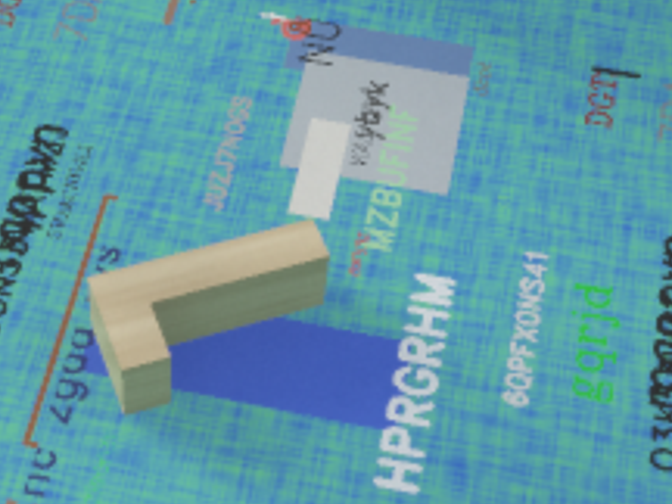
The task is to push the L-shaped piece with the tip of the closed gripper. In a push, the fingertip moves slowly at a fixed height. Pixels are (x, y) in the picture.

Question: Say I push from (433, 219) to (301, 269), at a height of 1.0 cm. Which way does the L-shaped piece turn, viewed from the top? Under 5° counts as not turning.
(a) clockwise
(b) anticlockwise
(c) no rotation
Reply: c
